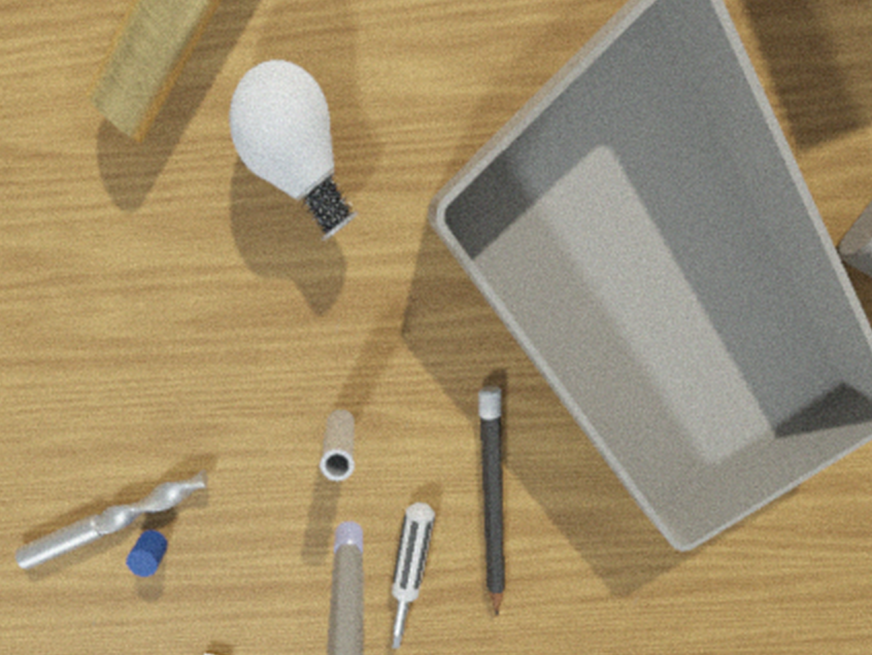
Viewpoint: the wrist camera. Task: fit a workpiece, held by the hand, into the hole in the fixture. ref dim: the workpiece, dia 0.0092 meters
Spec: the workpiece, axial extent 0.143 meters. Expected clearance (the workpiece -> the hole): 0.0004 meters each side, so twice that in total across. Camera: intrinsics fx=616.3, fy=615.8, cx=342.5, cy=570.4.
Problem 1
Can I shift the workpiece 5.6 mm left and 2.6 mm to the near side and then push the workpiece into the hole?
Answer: Yes. It's already straight, so go ahead.

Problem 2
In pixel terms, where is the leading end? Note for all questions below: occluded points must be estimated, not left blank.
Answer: (349, 532)

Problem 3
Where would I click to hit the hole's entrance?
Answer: (337, 465)

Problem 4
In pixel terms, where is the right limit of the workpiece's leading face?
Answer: (359, 533)

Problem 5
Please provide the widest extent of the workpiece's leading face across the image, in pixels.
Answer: 22 px

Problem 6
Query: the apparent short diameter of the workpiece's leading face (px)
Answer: 19 px

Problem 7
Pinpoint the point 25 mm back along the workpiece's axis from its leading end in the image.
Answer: (347, 573)

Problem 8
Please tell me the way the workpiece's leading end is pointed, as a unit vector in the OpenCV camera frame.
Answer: [0.02, -0.54, 0.84]

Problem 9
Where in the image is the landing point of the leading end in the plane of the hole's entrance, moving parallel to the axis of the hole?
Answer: (351, 472)

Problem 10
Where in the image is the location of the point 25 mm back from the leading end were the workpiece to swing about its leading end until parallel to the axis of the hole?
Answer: (347, 573)
